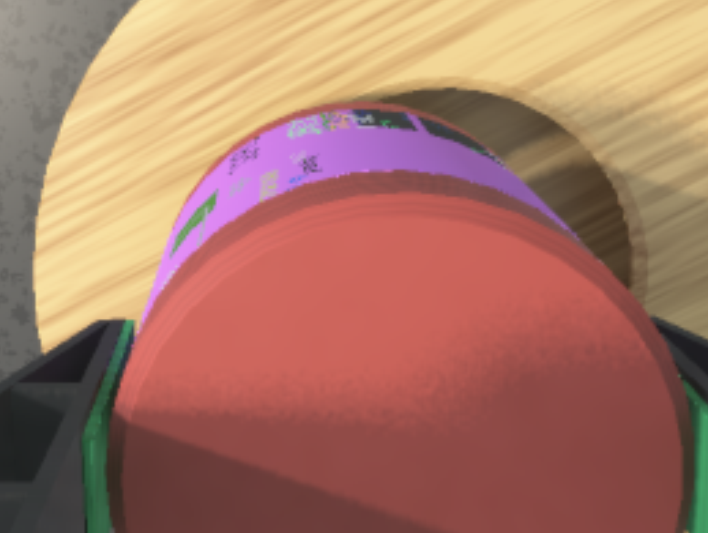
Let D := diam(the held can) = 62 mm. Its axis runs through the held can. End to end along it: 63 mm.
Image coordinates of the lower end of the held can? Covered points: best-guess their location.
[355, 290]

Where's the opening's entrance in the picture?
[441, 279]

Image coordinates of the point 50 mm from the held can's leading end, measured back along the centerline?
[388, 431]

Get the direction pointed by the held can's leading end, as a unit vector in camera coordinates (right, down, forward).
[0.02, -0.18, 0.98]

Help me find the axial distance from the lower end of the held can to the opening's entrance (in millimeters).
7.0 mm

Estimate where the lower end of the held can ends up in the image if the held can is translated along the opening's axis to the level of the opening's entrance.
[352, 277]

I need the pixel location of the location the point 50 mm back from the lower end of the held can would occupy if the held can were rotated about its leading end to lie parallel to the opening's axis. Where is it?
[388, 431]

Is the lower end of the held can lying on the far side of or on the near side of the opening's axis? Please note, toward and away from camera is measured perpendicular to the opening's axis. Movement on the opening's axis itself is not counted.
Near side

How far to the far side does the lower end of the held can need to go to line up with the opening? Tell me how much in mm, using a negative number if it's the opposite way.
5.4

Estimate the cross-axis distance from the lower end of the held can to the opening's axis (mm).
14.8 mm
